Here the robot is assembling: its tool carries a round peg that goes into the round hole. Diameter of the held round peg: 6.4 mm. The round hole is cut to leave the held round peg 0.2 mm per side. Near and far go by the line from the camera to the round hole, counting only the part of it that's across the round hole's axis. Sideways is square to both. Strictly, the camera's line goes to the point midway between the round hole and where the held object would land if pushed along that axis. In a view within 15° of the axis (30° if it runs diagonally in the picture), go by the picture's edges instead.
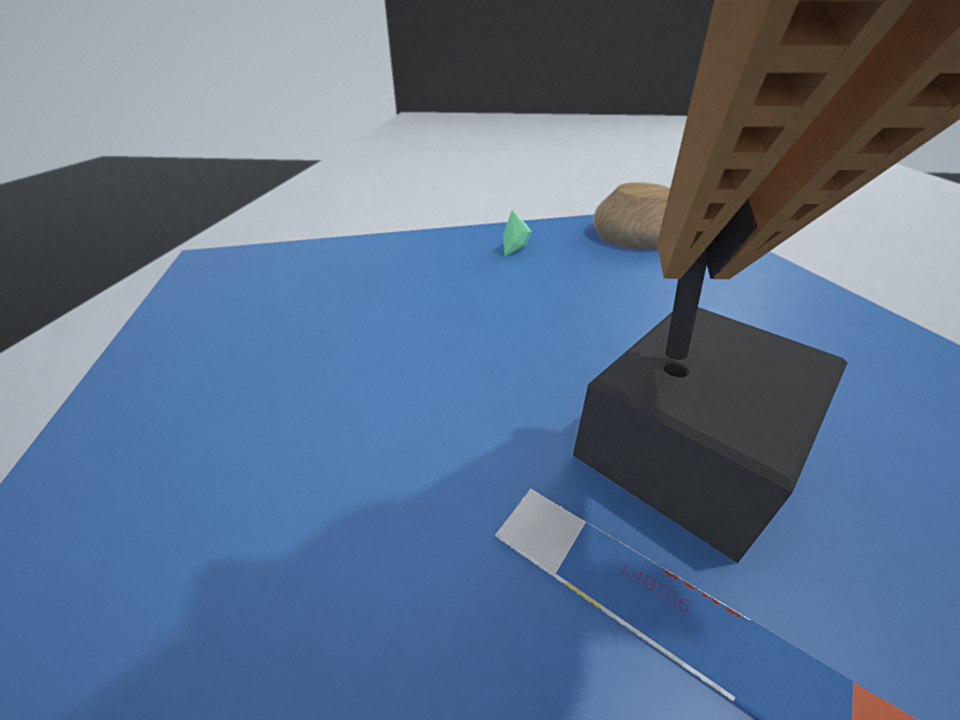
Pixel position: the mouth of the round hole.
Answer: (675, 369)
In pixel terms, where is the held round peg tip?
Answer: (676, 354)
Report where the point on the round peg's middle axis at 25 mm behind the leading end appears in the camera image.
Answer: (690, 278)
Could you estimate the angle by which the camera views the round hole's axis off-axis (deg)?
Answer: 55.5 degrees
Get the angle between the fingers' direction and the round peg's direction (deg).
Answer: 33.1 degrees
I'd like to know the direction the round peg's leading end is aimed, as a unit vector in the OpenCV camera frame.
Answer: [0.10, 0.83, 0.54]
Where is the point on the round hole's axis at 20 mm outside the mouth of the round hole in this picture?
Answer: (696, 313)
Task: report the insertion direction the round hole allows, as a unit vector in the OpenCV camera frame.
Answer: [0.00, 0.79, 0.61]
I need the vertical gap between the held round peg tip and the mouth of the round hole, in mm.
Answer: 4 mm
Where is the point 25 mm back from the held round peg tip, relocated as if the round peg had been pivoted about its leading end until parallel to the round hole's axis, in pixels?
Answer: (703, 281)
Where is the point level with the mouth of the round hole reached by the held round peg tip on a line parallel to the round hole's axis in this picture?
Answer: (673, 363)
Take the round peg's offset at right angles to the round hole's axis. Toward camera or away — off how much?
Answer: 3 mm away from the camera.
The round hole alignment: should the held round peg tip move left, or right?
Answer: right
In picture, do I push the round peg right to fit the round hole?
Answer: Yes
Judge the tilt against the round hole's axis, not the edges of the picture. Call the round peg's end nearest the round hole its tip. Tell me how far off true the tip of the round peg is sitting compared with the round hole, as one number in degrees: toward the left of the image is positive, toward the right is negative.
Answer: -7.2°
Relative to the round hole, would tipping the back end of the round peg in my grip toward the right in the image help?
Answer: Yes
